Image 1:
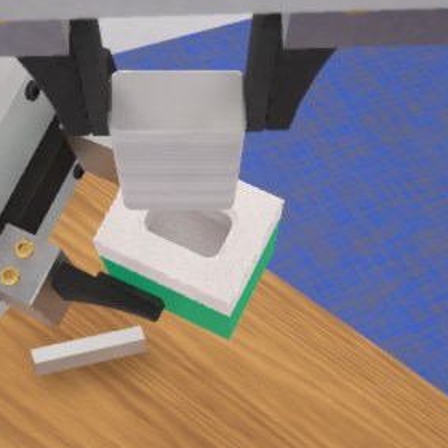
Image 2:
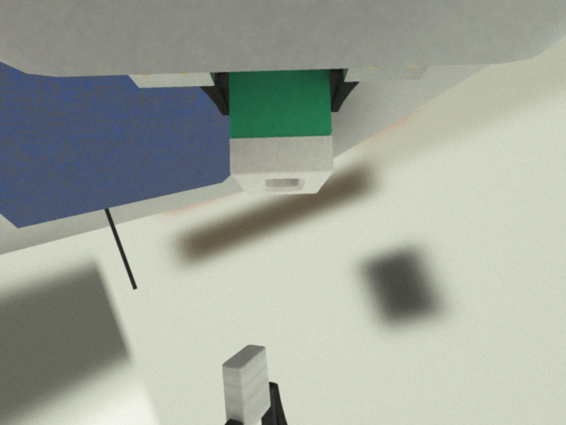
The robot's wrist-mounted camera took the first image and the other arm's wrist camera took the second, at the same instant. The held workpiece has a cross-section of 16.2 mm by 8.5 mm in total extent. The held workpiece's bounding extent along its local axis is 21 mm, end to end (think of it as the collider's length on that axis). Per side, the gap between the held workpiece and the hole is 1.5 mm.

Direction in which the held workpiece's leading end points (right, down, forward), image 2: [-0.09, -0.99, 0.07]
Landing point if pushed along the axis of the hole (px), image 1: (194, 293)
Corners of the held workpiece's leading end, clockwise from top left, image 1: (127, 160), (231, 160), (231, 208), (126, 208)
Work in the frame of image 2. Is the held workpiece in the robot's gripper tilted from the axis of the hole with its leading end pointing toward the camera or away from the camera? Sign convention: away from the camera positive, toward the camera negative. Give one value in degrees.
-1
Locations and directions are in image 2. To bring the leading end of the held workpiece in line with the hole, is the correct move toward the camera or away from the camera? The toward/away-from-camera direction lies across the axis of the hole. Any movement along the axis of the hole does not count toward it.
Toward
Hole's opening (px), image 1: (187, 220)
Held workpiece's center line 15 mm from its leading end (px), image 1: (177, 127)
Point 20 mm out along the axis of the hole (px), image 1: (182, 182)
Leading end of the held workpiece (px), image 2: (245, 354)
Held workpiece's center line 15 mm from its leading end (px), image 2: (248, 399)
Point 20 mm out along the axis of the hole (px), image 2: (284, 246)
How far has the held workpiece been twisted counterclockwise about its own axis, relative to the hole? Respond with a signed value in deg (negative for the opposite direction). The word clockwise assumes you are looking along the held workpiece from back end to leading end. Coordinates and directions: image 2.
+27
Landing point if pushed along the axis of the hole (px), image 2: (242, 191)
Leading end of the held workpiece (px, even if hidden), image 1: (178, 184)
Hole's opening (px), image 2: (282, 186)
